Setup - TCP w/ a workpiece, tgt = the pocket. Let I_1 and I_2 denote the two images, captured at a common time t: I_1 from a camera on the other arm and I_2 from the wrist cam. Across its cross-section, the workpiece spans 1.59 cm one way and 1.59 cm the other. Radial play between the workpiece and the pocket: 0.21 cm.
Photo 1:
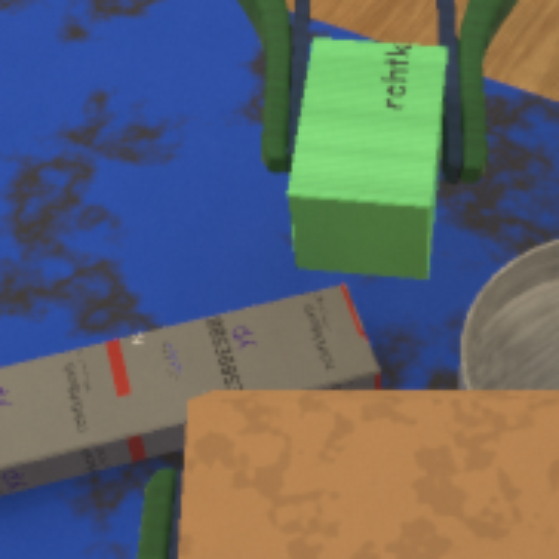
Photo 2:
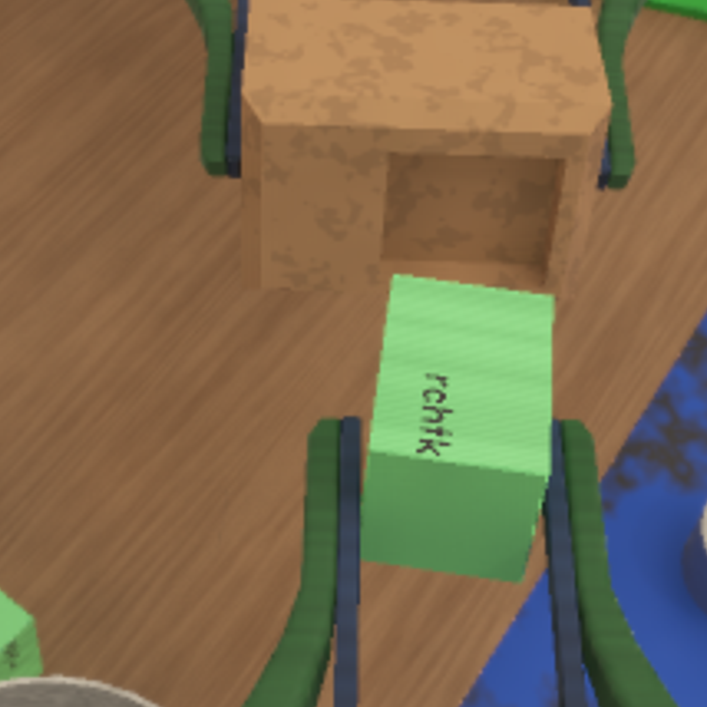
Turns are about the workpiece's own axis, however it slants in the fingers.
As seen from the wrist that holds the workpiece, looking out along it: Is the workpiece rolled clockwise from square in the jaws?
yes
